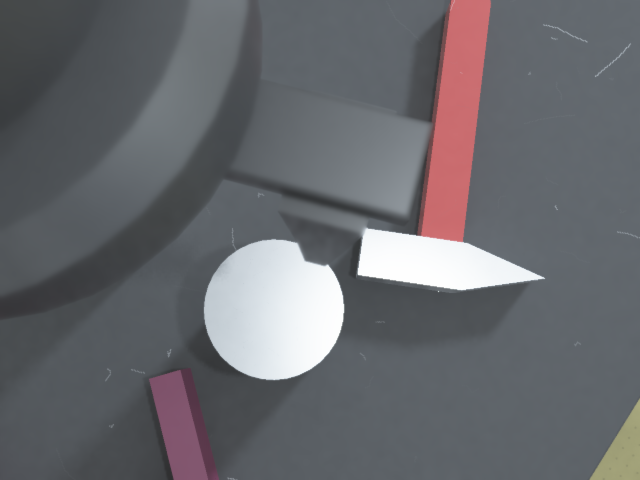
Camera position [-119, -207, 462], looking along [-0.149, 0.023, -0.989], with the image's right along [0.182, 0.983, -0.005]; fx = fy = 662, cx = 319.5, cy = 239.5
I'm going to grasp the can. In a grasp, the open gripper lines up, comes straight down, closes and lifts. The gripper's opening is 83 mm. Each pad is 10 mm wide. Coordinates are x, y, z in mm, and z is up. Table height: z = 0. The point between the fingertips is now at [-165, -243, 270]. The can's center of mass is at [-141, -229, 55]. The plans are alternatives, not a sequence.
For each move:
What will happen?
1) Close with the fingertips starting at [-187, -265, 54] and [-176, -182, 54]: It slips out as the fingers close.
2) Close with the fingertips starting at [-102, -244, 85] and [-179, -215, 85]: It's held firmly, and lifts cleanly.
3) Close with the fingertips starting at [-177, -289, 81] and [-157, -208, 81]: A finger hits the can on the way in.
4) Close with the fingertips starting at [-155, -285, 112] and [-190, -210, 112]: The fingers miss it, and close on air.
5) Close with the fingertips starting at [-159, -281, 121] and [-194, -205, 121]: The fingers miss it, and close on air.
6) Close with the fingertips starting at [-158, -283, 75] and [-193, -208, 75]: It slips out as the fingers close.
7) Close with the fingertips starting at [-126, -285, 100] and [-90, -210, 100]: It slips out as the fingers close.
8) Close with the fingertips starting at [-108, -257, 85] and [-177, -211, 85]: It's held firmly, and lifts cleanly.
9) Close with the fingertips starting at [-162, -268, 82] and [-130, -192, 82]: It's held firmly, and lifts cleanly.
